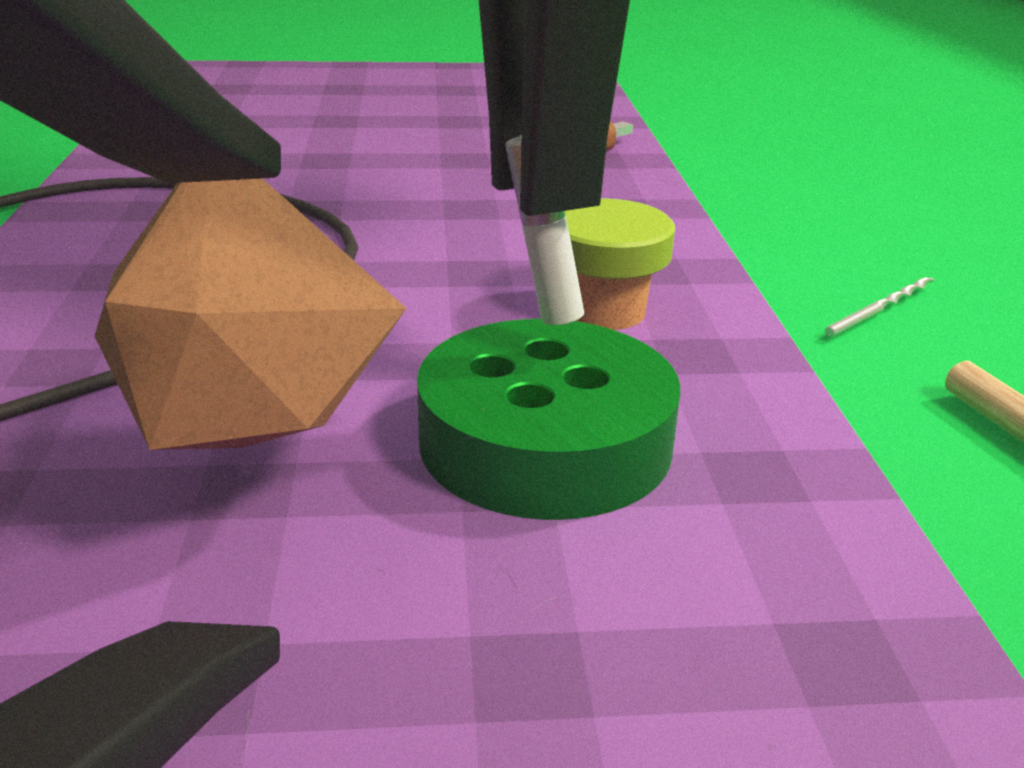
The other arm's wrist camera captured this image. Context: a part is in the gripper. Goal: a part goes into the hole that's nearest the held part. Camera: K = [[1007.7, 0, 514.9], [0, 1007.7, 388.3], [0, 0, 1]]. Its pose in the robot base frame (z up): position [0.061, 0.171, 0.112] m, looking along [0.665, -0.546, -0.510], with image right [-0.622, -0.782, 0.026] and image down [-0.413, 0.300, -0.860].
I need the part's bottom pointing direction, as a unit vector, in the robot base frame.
[-0.24, -0.10, -0.97]
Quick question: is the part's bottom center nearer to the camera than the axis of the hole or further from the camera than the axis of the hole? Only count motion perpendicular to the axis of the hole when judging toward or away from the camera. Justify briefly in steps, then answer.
Bottom at (563, 317), hole at (546, 348)
Gap along the axis ≈ 11.0 mm
Pushed straight in, it lands at (560, 357)
Its miss has a component of 7.8 px nearer to the camera
Scale that way ≈ 1.91 px/mm
Offset = 7.8 / 1.91 = 4.1 mm
Answer: Nearer
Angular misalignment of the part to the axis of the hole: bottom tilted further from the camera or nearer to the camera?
Nearer
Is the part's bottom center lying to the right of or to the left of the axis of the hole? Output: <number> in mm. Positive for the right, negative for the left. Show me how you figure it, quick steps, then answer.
Bottom at (563, 317), hole at (546, 348)
Gap along the axis ≈ 11.0 mm
Pushed straight in, it lands at (560, 357)
Its miss has a component of 14.7 px to the right
Scale that way ≈ 3.99 px/mm
Offset = 14.7 / 3.99 = 3.7 mm
Answer: 3.7
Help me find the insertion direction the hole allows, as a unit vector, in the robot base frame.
[0.00, 0.00, -1.00]
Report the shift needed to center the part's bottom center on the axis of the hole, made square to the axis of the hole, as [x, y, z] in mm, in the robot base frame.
[5.5, 0.0, 0.0]
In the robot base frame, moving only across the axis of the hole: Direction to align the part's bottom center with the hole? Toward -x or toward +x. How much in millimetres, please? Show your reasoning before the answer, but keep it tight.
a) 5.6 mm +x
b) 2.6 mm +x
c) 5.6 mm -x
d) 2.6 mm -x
Move to the right ≈ -3.7 mm, along [-0.67, -0.75, 0.00]
Move further from the camera ≈ 4.1 mm, along [0.75, -0.67, 0.00]
x: -3.7 × -0.67 + 4.1 × 0.75 = 5.6 mm
Answer: a
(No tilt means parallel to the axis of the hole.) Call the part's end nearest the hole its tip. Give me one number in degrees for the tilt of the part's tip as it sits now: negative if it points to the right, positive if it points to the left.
-14°
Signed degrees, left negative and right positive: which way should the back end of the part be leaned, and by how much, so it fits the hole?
+14°
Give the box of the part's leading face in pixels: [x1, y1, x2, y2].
[542, 310, 583, 325]
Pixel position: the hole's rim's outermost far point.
(547, 338)
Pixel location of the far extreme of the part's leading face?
(563, 310)
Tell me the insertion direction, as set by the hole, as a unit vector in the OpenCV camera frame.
[-0.03, 0.86, 0.51]
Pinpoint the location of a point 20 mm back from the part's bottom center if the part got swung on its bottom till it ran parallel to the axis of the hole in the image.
(567, 241)
